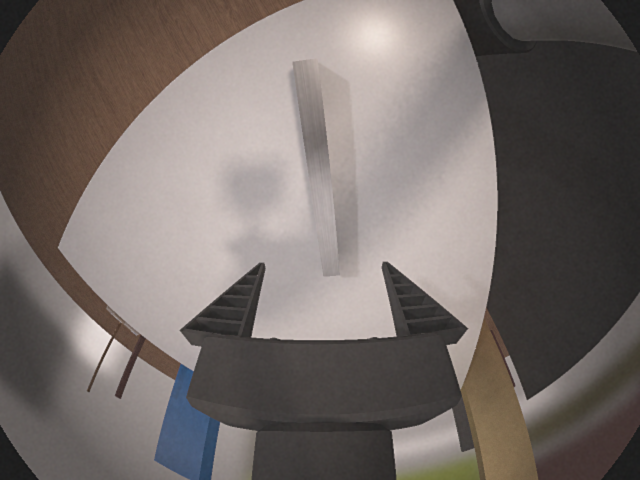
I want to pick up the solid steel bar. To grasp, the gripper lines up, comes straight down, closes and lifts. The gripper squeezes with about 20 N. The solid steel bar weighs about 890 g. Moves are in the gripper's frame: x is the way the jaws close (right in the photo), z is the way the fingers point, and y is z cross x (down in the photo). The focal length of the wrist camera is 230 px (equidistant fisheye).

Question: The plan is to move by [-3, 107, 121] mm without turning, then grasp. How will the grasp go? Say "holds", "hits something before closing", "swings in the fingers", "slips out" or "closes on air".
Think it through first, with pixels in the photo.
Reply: Open fingertips: [295, 264] and [347, 264]
Their height above the table: 10 mm
Way in: clear.
The fingers overlap it by 14 mm from their tips.
Width at the pads: 20 mm
Once gripped, the pads press on it head-on.
Weight: about 890 g
Center of mass: [321, 182], 110 mm horizontally from the middle of where it's gripped
That's more twist than the pads can resist.
Answer: swings in the fingers

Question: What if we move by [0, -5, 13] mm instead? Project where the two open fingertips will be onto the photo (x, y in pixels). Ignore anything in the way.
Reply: [267, 244] and [378, 243]

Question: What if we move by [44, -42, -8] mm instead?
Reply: [348, 203] and [477, 207]

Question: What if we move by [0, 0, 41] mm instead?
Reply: [276, 227] and [370, 226]

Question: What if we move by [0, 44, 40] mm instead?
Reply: [283, 272] and [364, 272]
